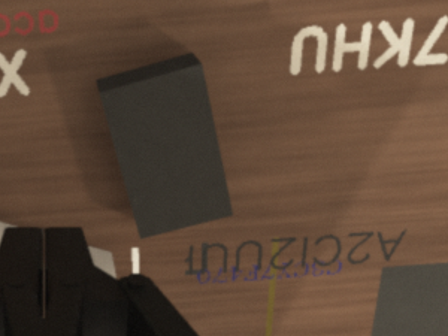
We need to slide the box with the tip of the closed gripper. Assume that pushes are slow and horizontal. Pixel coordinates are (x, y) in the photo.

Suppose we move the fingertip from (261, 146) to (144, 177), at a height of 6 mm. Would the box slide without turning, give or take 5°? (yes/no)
no
